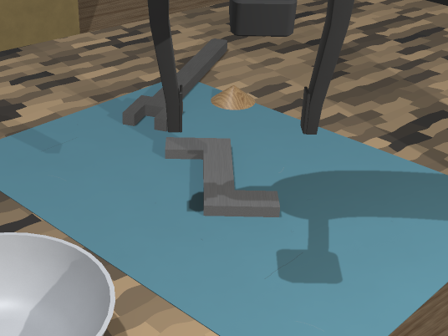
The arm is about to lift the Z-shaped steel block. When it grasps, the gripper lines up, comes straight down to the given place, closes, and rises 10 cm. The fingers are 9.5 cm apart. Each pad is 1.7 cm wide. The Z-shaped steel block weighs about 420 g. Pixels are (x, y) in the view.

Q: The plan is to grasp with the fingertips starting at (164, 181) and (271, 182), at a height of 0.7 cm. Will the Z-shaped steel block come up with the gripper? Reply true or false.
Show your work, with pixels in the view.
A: Way in: clear.
The fingers overlap it by 0.3 cm from their tips.
Width at the pads: 2.6 cm
Once gripped, the pads press on it head-on.
Weight: about 420 g
Center of mass: (218, 173), 1.9 cm horizontally from the middle of where it's gripped
The pads can hold that.
Answer: true
